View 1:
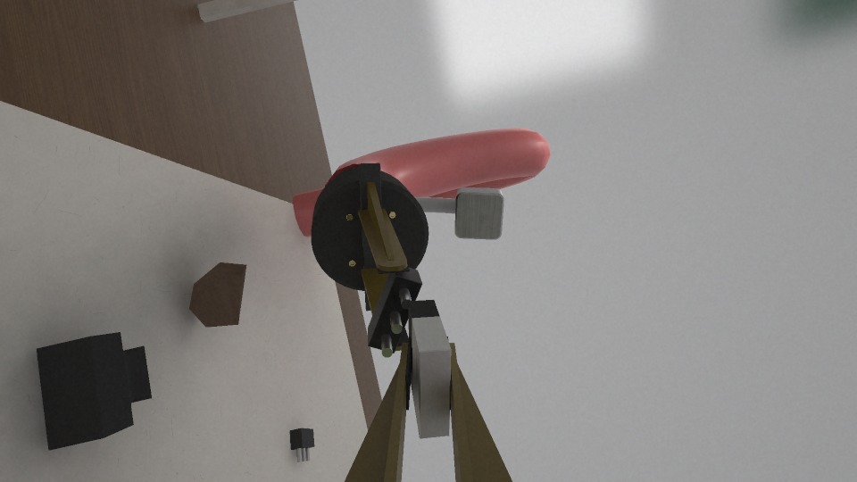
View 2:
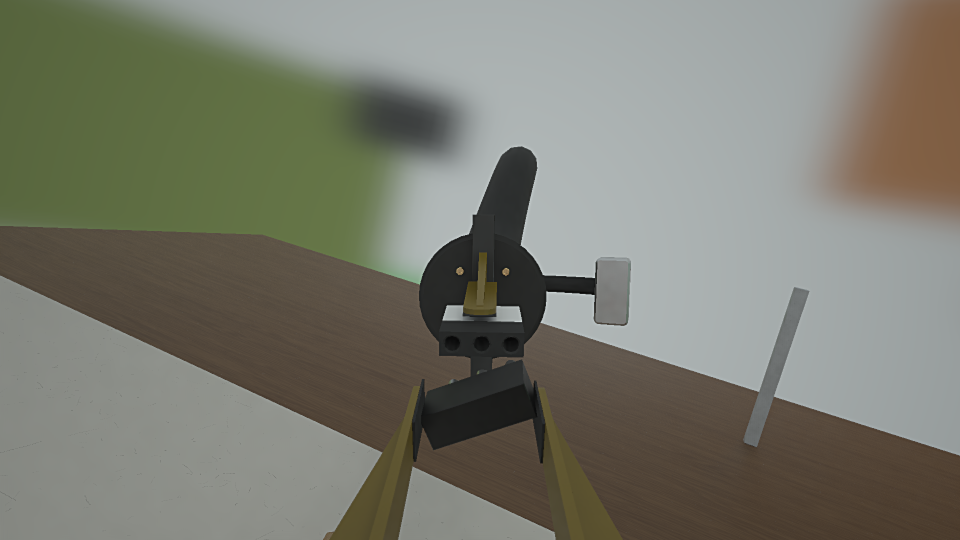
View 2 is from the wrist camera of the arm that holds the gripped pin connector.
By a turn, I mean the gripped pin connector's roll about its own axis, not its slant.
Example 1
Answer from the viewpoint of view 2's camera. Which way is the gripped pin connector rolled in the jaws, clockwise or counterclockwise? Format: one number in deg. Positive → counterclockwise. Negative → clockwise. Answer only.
22

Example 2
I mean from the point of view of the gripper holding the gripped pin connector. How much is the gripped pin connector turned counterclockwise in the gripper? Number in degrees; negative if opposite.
22

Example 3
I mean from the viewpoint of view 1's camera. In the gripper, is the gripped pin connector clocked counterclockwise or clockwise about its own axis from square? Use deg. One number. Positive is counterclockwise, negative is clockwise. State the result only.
-22
